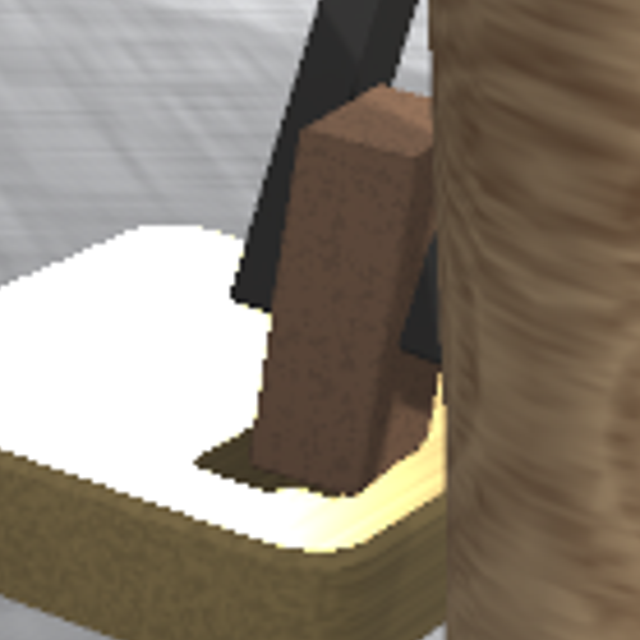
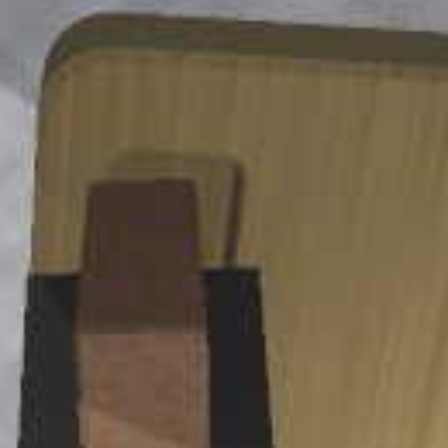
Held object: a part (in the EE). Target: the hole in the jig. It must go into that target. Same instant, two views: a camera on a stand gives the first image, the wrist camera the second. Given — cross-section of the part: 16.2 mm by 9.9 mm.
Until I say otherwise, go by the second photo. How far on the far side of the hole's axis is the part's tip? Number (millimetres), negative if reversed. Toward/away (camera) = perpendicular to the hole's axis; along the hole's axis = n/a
0.7
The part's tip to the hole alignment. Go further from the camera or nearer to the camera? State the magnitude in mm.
Nearer, 0.7 mm
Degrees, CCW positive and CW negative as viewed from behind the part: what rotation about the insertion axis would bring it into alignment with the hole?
-6.7°
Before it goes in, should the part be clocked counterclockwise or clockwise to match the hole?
clockwise
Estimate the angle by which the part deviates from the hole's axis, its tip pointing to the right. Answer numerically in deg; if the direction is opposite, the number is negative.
1.5
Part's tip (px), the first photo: (338, 453)
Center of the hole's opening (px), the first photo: (308, 453)
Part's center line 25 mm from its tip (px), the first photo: (388, 163)
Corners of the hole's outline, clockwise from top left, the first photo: (186, 463), (301, 401), (427, 442), (316, 508)
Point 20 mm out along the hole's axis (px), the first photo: (340, 222)
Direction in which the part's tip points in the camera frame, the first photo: [-0.10, 0.88, 0.46]
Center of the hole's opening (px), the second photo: (169, 248)
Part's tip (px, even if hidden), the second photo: (145, 259)
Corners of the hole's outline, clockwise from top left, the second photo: (110, 151), (245, 159), (223, 339), (97, 332)
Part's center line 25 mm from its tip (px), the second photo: (143, 397)
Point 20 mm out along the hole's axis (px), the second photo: (178, 351)
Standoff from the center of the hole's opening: 0.3 mm
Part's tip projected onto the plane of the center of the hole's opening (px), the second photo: (144, 257)
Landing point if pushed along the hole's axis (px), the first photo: (338, 457)
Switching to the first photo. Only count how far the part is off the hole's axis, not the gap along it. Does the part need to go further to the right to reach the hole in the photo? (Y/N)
N
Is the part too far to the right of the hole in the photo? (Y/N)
Y
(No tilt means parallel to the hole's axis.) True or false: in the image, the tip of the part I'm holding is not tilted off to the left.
False
